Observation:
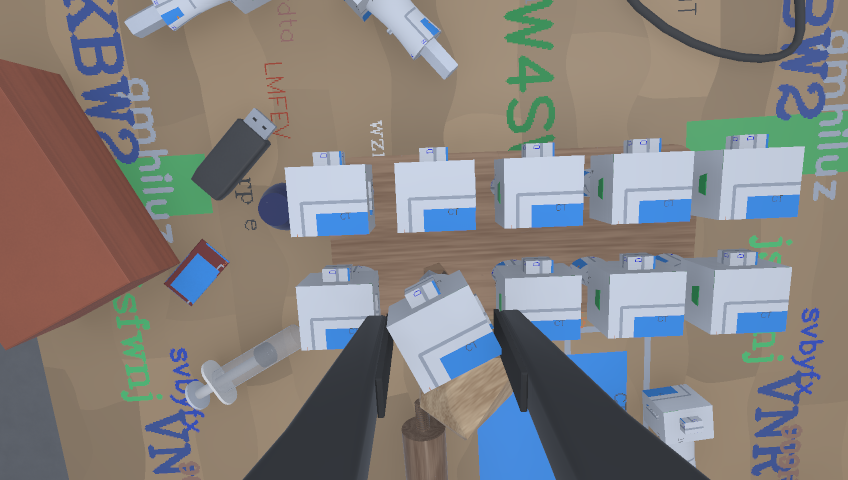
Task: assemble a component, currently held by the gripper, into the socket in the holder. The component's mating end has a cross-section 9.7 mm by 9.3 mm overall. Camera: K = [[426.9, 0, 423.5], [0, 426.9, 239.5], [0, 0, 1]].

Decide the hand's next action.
Swing the component's back end 3° left, pivoting on its tip. Twist it 25° clockwise, as seen from its back end. Shift the component 2.3 mm right. Then slide it straight in.
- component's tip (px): x=430, y=280
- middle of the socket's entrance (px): x=435, y=276
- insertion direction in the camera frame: [0.00, -0.16, 0.99]
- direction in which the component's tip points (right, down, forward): [-0.05, -0.15, 0.99]
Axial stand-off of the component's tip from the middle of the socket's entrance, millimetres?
Unclear from nearly end-on: probably 0 to 15 mm. A look from the side would settle it.
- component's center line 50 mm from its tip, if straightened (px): x=433, y=319
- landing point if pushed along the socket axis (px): x=430, y=276
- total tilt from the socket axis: 3°
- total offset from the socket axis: 2.3 mm
